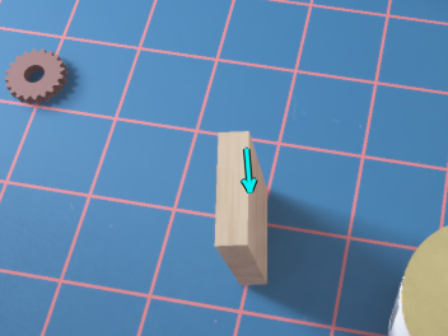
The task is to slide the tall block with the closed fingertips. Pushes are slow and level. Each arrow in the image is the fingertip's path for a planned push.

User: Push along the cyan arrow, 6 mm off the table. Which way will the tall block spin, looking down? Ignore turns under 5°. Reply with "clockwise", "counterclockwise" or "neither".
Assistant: neither
